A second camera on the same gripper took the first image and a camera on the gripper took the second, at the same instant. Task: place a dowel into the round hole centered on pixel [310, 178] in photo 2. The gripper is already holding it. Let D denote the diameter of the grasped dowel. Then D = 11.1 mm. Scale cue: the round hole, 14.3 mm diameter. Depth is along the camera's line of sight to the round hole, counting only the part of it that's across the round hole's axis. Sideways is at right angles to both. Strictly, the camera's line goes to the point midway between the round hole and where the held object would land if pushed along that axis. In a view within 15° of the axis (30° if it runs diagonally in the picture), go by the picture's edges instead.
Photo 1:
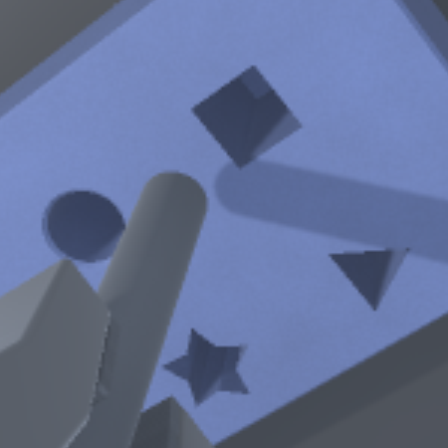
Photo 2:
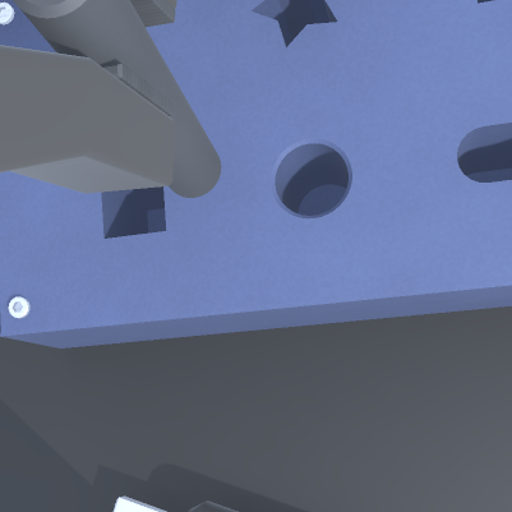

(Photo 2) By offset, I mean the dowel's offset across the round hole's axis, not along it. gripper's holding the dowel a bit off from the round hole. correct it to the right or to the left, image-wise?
to the right
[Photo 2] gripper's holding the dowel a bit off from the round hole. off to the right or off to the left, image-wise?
to the left
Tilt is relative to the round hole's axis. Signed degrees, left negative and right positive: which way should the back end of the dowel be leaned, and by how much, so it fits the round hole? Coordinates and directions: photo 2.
-2.7°
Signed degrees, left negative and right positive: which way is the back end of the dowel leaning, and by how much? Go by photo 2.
+2.7°
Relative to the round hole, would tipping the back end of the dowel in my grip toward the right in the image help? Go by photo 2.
No
